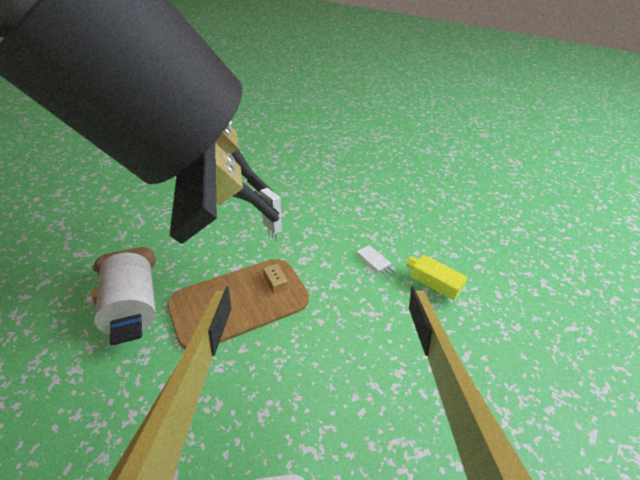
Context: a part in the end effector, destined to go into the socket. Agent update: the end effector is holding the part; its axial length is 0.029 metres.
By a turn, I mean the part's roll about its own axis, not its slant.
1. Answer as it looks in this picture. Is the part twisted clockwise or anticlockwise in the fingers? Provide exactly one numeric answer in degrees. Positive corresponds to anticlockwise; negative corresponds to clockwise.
+29
